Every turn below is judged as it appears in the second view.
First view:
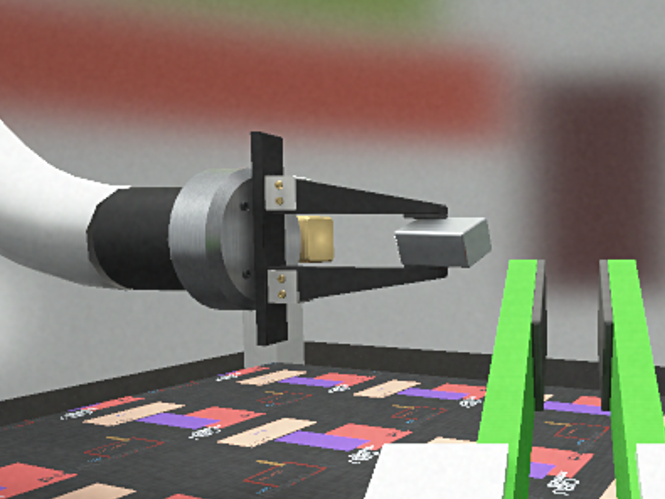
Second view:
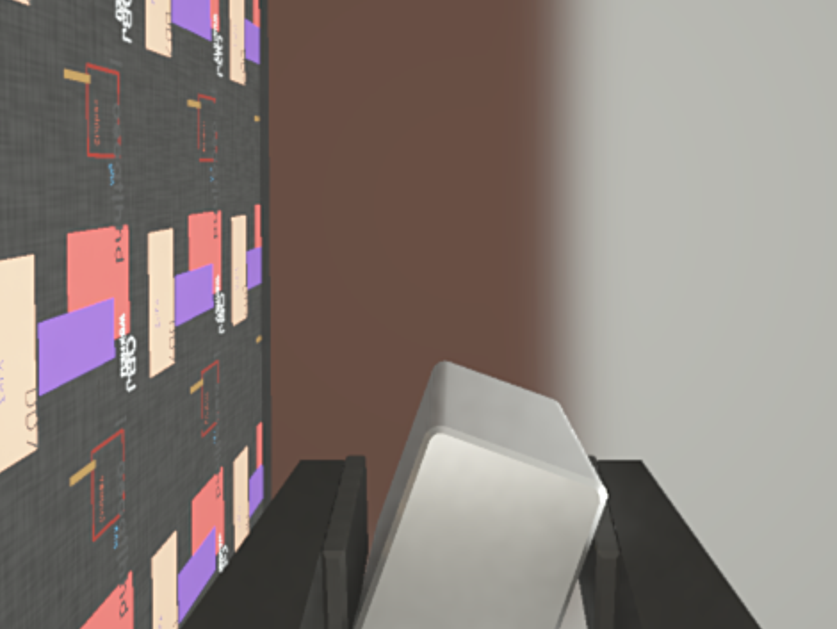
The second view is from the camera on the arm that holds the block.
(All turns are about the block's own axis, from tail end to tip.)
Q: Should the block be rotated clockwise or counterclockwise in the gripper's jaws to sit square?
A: counterclockwise
